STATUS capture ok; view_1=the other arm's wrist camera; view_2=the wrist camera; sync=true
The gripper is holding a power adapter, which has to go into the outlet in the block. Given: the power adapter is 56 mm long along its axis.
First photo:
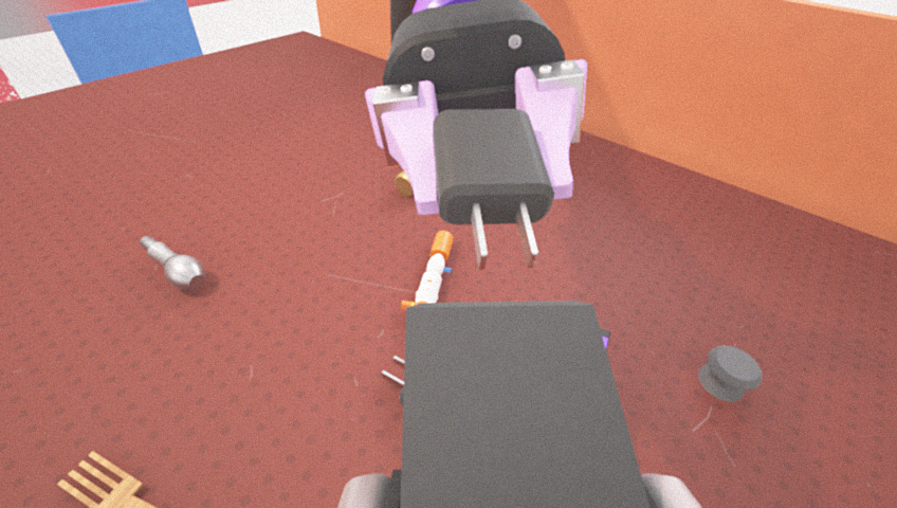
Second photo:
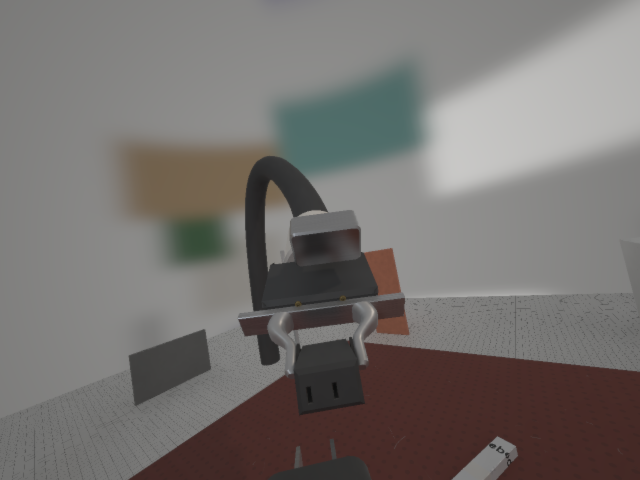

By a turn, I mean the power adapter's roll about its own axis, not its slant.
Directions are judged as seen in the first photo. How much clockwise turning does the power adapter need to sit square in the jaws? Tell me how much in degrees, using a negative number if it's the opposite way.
-10
